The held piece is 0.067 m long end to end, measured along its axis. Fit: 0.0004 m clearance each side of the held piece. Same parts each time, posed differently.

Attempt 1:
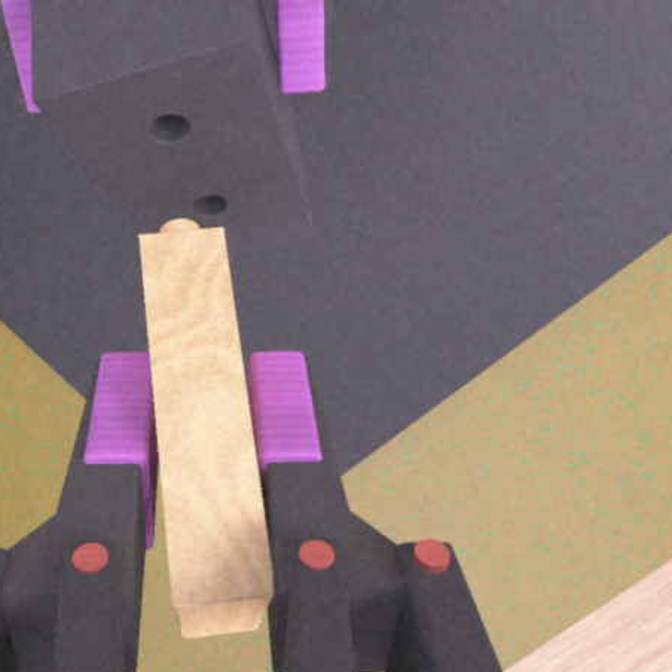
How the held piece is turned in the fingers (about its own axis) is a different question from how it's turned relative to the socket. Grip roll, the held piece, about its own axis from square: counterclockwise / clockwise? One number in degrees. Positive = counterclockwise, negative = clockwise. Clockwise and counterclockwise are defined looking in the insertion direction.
0
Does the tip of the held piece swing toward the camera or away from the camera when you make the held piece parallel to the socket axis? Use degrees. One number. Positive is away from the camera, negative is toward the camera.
0
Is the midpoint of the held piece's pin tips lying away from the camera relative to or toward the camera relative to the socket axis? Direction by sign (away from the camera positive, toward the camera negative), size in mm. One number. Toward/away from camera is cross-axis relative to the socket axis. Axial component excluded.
1.0
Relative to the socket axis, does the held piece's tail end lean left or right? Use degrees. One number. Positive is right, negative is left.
1
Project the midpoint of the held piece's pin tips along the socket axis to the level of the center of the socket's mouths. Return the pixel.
[173, 176]

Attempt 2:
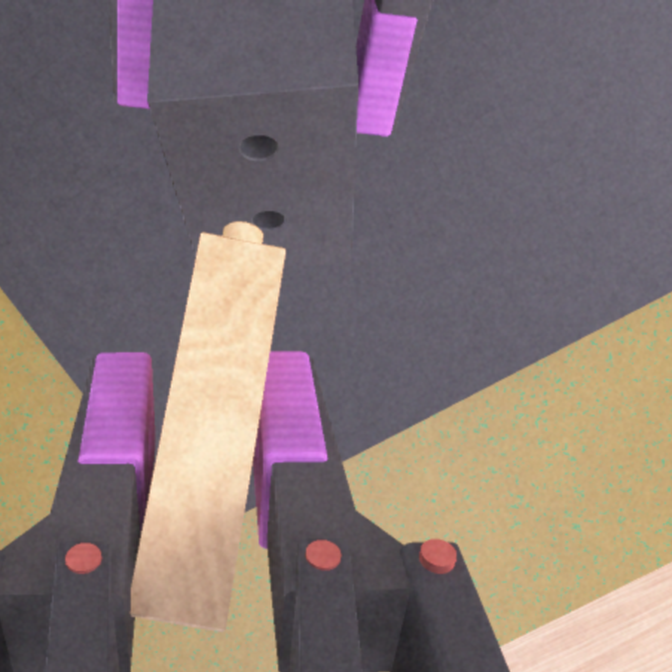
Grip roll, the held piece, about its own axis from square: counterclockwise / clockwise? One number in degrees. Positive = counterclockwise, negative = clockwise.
-4
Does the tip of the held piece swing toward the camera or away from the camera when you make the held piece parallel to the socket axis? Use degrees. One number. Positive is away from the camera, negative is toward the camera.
5
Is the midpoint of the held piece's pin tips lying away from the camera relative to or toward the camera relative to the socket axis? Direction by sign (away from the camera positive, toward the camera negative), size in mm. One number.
-15.9
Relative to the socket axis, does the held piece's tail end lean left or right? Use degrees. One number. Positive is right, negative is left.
-9
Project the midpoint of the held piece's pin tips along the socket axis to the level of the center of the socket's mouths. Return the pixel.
[235, 142]

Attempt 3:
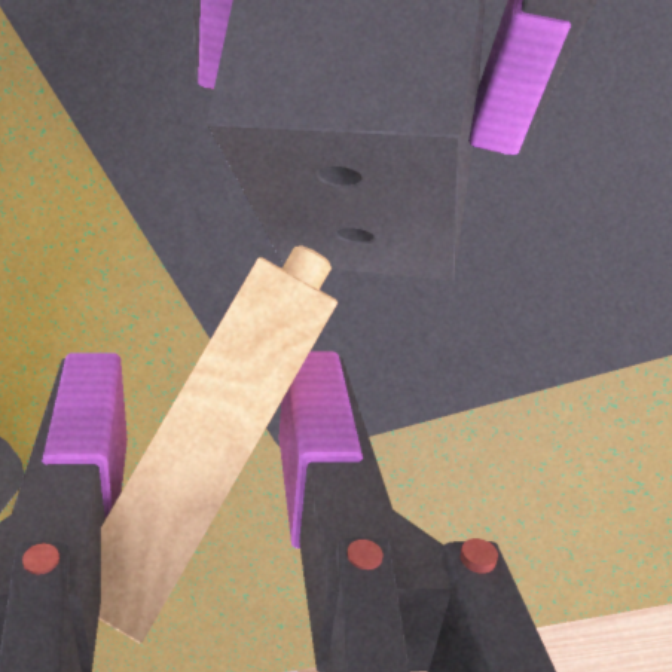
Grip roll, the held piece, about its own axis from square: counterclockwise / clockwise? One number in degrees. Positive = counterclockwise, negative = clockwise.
3
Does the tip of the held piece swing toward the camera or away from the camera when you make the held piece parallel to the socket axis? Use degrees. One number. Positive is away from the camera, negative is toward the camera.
6
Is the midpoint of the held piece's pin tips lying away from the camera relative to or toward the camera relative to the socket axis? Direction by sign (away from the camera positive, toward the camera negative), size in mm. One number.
-4.9
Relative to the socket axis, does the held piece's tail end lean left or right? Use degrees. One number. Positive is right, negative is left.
-20
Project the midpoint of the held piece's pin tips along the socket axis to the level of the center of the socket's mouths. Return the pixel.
[321, 194]

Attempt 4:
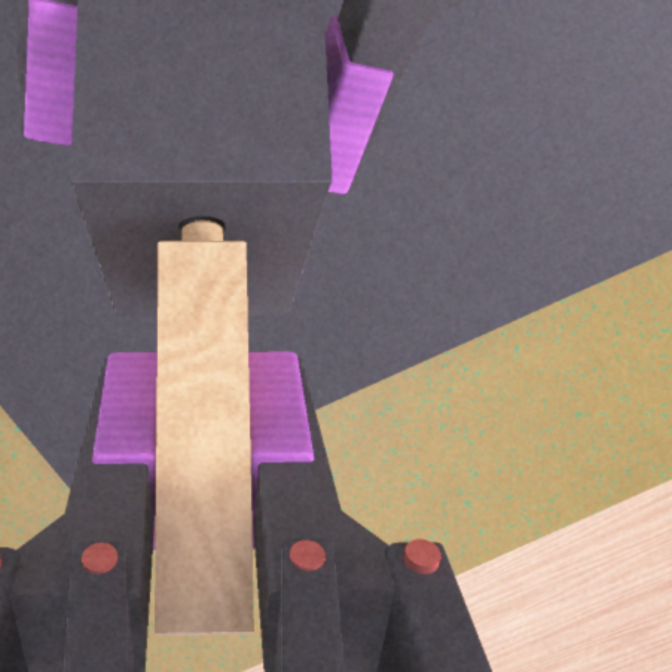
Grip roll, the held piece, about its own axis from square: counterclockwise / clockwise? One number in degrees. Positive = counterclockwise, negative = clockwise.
0
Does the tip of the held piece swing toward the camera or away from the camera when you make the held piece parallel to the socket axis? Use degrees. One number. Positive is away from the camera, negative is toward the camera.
0
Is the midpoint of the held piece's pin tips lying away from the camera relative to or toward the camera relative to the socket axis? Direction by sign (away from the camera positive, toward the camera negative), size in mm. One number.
0.0
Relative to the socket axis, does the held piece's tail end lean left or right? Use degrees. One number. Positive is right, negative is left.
0
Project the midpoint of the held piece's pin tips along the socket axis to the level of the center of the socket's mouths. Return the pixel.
[202, 256]

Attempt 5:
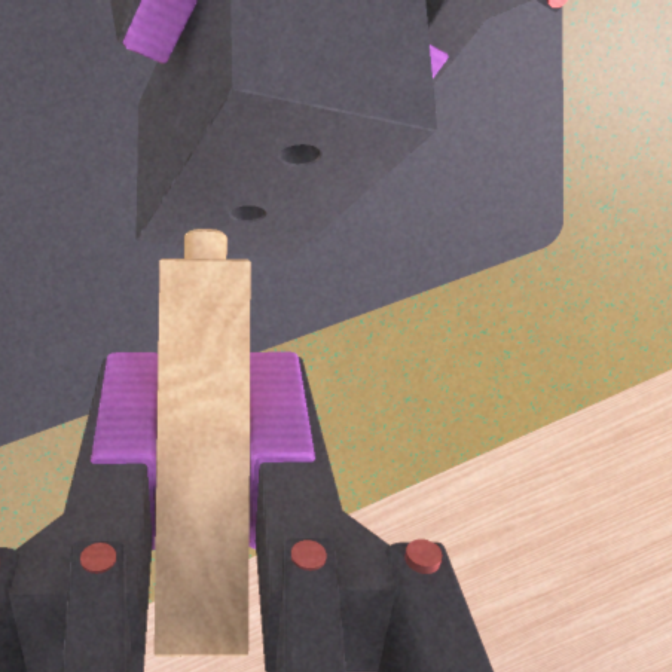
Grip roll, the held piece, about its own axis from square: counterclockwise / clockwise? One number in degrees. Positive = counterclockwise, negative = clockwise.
0
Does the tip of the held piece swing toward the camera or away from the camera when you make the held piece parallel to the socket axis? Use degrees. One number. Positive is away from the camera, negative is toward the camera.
10
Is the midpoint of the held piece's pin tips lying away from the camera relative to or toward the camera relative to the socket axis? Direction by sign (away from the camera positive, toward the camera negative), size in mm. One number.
-15.4
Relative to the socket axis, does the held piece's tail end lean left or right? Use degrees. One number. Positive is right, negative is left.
-1
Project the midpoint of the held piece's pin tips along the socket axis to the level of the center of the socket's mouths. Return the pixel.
[204, 151]

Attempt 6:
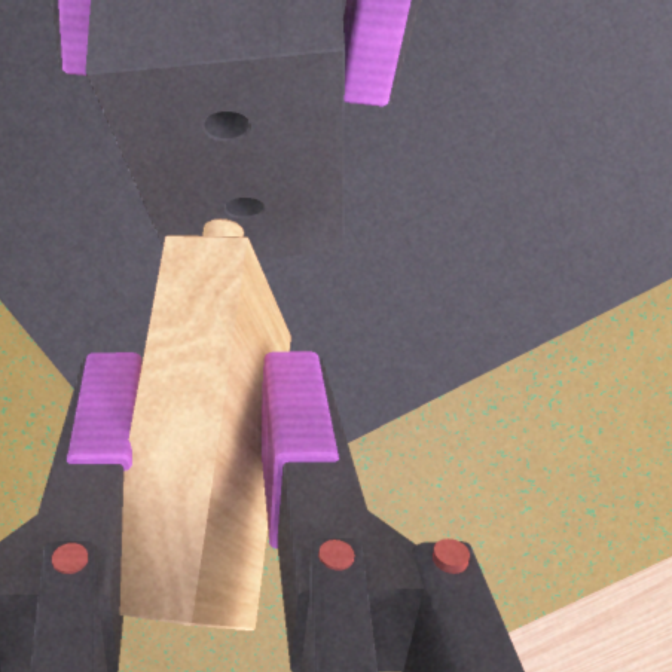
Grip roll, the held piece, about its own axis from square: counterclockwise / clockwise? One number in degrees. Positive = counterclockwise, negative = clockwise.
15
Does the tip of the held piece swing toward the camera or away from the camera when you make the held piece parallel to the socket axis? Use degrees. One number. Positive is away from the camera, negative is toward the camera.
2
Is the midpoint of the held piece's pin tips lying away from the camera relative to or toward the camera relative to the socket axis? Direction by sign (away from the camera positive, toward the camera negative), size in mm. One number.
8.1
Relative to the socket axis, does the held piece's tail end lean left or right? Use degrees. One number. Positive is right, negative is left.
-8
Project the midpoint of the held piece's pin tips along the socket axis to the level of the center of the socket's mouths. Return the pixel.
[240, 193]

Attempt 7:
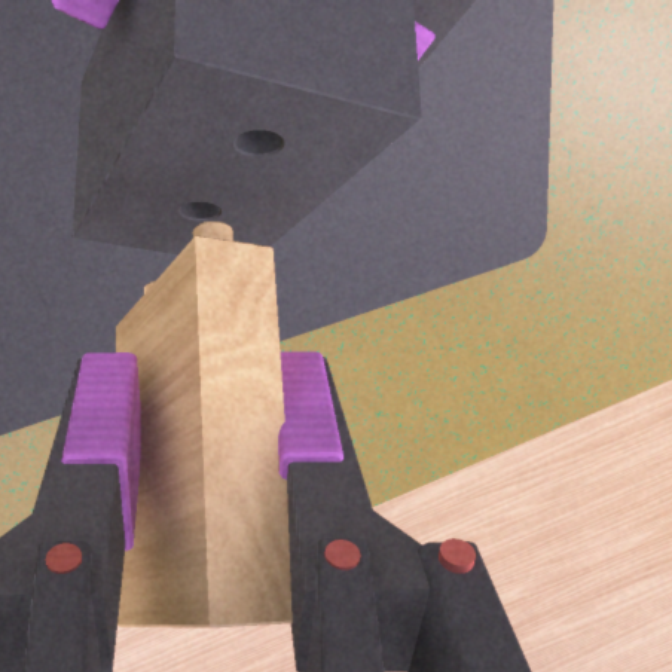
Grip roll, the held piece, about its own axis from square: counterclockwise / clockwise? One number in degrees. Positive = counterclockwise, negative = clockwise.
-22
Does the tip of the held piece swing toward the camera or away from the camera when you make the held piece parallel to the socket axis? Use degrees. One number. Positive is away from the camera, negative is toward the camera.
-2
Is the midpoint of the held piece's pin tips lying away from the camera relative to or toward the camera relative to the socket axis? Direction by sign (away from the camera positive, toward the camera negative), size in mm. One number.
13.5
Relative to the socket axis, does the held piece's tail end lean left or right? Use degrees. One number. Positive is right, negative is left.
3
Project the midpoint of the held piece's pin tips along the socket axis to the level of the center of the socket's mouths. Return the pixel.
[185, 212]

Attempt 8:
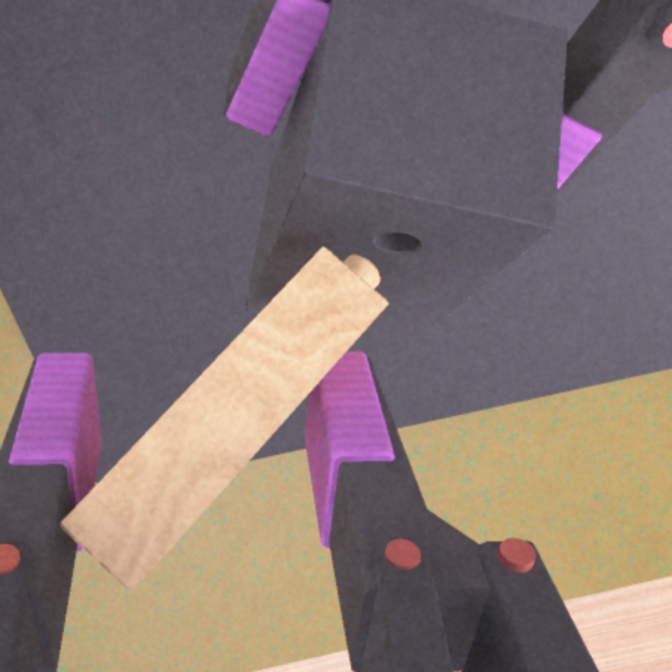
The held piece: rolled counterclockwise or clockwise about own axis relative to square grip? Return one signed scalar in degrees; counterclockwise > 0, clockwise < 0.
-7
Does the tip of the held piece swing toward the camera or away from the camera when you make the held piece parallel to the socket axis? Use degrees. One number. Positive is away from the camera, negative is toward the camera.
-8
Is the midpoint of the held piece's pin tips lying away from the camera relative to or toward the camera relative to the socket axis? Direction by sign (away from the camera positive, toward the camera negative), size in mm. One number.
0.7
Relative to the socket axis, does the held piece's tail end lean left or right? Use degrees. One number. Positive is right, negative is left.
-31
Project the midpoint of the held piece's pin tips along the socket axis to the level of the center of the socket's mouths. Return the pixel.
[349, 270]
